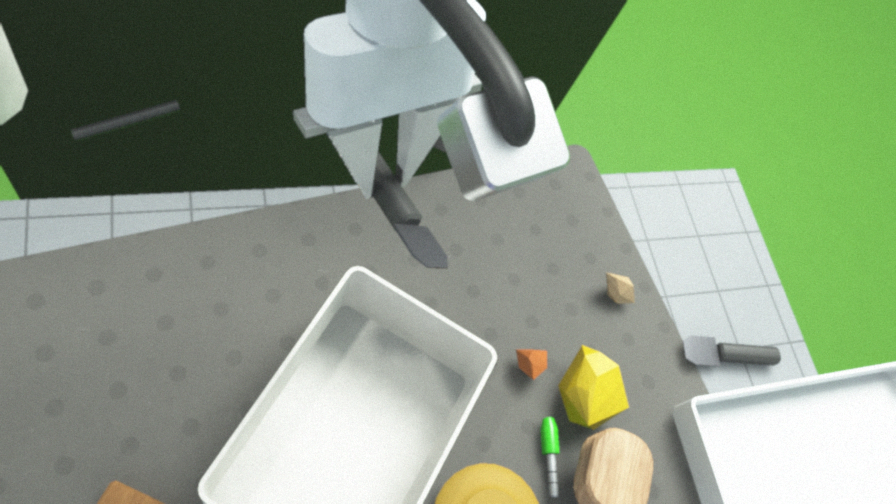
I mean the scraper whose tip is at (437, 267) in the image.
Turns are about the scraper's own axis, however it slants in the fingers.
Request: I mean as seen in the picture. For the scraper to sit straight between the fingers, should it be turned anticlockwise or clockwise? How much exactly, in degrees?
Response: 30° anticlockwise
